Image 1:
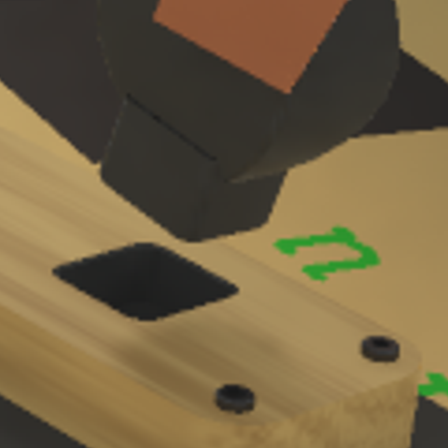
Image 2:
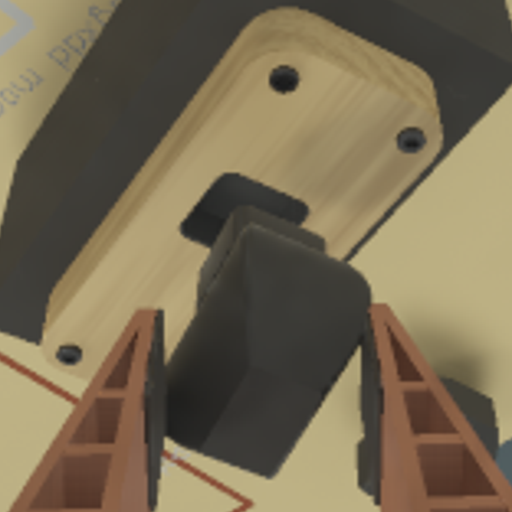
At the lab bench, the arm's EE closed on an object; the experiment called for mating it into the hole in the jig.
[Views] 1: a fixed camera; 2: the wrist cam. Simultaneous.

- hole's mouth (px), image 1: (145, 280)
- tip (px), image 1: (181, 201)
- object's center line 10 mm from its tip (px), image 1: (211, 124)
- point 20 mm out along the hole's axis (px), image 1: (162, 116)
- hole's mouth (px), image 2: (244, 220)
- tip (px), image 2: (262, 257)
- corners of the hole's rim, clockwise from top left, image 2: (225, 169), (312, 207), (261, 267), (176, 232)
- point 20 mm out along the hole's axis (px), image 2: (242, 317)
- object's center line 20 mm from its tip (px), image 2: (261, 339)
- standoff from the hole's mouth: 11.7 mm
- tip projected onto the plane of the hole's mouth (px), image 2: (262, 202)
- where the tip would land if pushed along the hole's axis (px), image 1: (171, 297)
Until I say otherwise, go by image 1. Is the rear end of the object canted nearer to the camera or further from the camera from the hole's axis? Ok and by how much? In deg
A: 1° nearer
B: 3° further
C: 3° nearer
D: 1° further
C
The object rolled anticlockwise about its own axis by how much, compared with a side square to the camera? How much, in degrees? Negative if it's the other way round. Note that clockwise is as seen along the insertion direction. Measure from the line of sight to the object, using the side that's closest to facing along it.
-34
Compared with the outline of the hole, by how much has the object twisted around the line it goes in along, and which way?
Anticlockwise, 5°.
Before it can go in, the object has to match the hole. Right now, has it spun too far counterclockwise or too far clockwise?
counterclockwise
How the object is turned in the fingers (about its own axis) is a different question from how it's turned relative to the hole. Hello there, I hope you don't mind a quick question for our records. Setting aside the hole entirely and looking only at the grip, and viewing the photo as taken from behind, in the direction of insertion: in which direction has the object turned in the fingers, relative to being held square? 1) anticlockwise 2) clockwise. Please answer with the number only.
2
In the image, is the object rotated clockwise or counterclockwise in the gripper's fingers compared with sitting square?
clockwise
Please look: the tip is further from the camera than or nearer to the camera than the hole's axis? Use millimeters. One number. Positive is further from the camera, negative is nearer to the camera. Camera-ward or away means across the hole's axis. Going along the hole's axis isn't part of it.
-3.7
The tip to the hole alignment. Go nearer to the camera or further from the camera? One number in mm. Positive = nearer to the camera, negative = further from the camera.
-3.7
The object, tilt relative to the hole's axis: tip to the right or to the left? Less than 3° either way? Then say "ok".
left
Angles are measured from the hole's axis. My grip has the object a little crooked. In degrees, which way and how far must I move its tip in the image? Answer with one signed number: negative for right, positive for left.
-13°
